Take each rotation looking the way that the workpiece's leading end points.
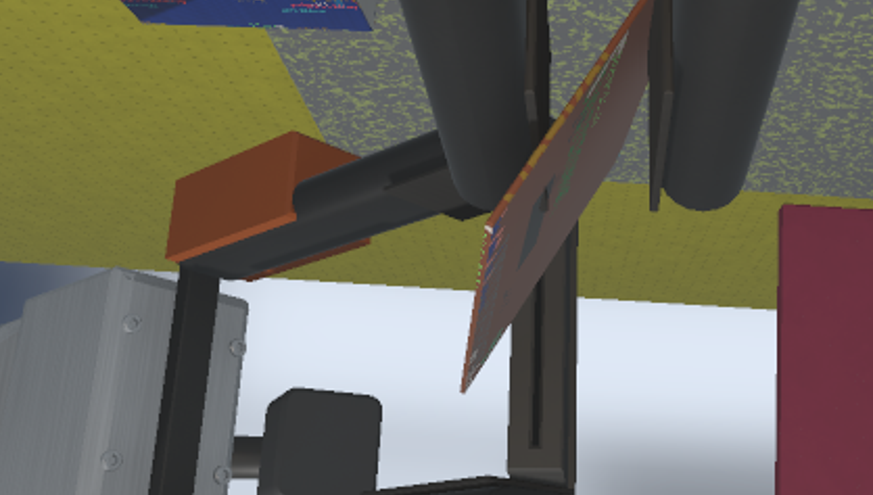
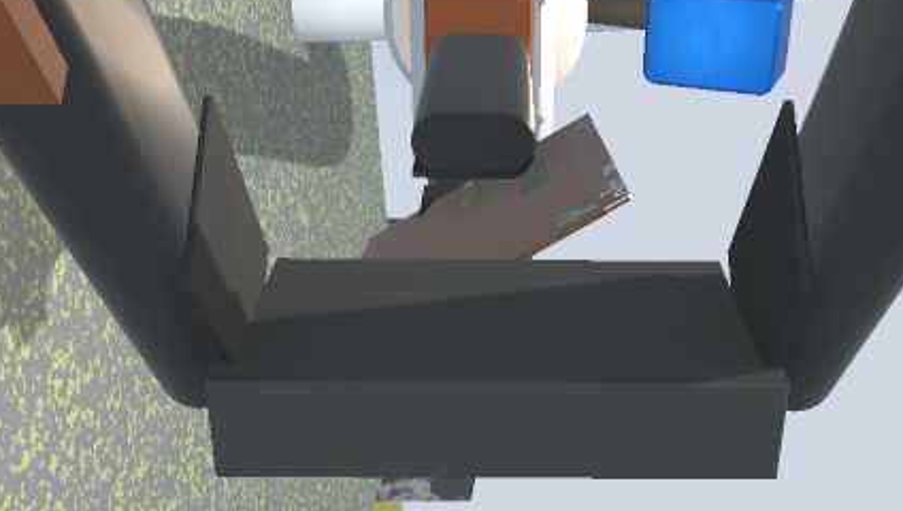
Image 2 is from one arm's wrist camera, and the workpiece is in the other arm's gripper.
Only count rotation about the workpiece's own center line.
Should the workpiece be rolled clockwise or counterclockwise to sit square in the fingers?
Counterclockwise
